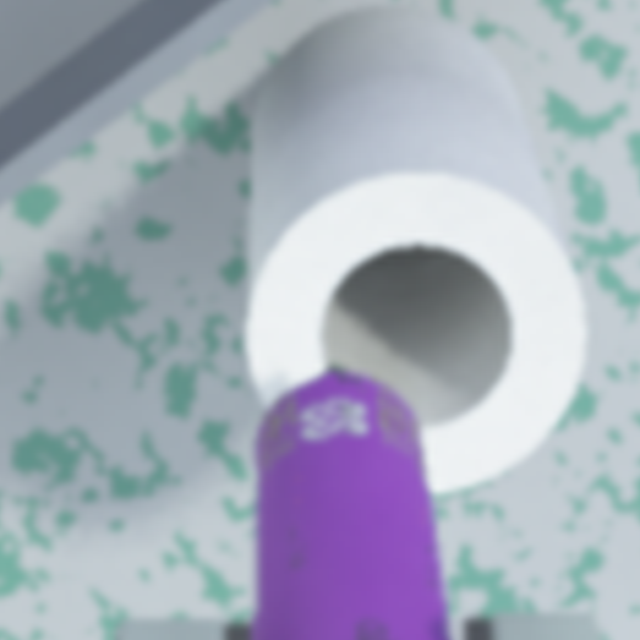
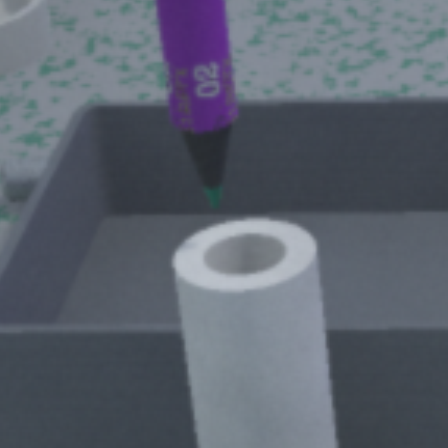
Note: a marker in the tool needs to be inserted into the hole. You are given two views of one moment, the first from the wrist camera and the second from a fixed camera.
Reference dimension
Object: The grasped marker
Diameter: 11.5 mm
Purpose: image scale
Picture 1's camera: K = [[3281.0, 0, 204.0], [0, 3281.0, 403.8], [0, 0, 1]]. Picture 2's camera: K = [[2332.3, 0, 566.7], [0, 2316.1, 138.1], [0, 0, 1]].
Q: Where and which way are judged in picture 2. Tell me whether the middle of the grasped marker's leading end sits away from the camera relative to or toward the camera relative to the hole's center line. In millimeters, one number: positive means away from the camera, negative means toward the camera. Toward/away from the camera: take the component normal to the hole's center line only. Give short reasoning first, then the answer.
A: Picture 2: leading end at (215, 206), hole at (245, 254)
Picture 1: leading end at (333, 370), hole at (416, 336)
Let g be the gap along the axis, d the offset away from picture 2's camera, and s the offset to the right in picture 2
s ≈ -4.1 mm
In picture 2 it looks 9.0 mm out along the axis: 0.87 g + 0.49 d = 9.0
In picture 1 it looks 1.5 mm out along the axis: 0.3 g - 0.71 d - 0.63 s = 1.5
Solving: g = 7.7 mm, d = 4.8 mm
So: 4.8
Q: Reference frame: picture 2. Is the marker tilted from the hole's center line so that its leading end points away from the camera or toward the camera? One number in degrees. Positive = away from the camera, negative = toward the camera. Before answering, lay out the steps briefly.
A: If it were straight, the marker would be seen about 62° from end-on
It's seen about 62° from end-on
Its back end leans 62 - 62 = 0°
So: 0
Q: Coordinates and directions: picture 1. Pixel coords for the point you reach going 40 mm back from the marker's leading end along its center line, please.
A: (347, 575)
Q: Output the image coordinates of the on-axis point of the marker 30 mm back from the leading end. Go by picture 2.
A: (196, 53)
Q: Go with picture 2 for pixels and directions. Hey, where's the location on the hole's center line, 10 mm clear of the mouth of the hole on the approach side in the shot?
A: (239, 204)
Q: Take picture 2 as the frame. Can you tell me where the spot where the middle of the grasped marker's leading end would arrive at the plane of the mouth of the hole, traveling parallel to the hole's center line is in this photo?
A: (220, 243)
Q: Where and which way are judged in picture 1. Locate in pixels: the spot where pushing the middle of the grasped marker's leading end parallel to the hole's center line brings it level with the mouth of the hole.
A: (331, 338)
